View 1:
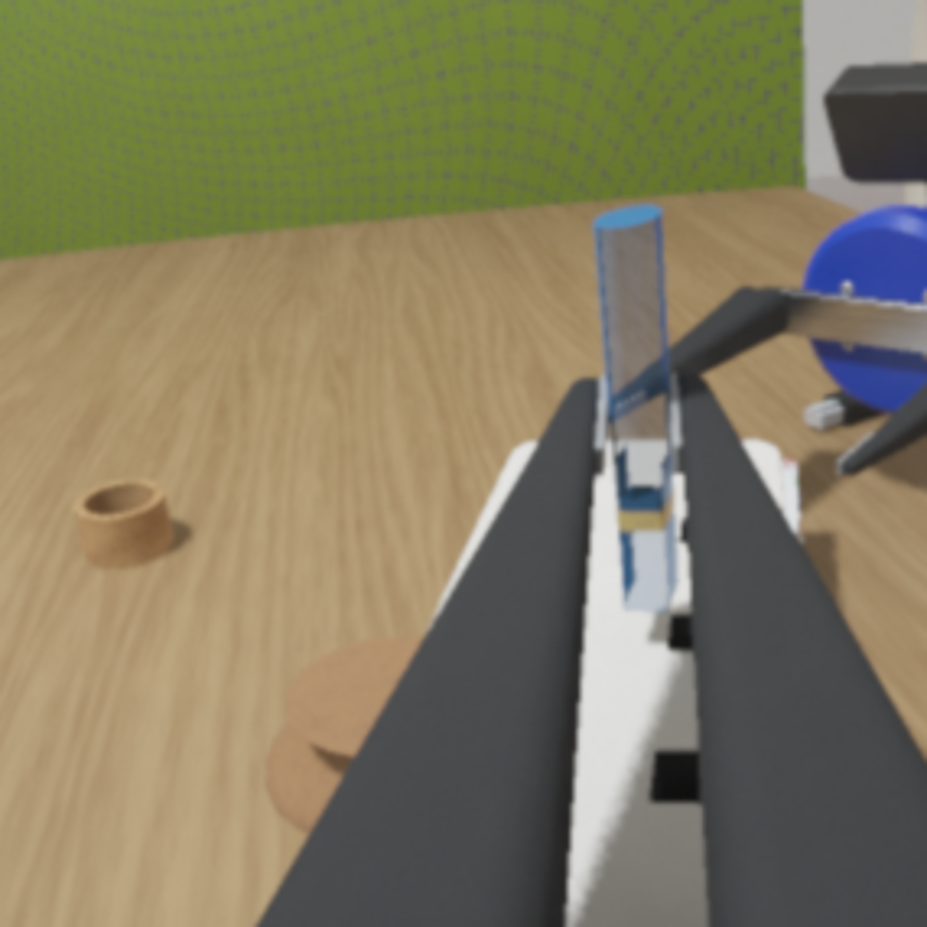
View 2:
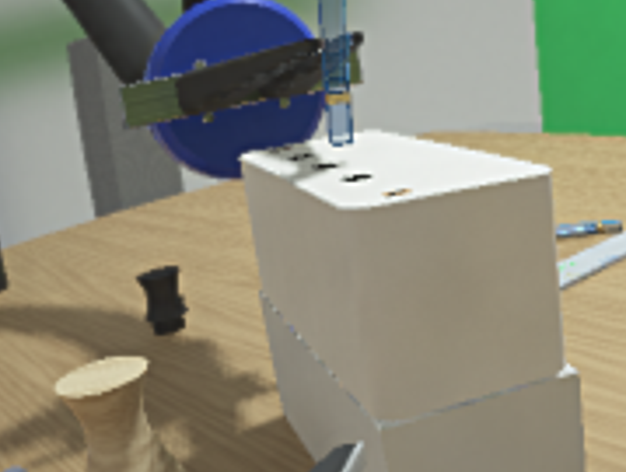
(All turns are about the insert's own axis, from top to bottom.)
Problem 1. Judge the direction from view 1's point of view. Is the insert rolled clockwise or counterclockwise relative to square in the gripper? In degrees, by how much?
clockwise, 11°
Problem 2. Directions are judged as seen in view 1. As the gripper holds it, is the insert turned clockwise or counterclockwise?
clockwise
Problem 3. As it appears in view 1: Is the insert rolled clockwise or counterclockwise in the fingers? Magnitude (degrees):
clockwise, 11°
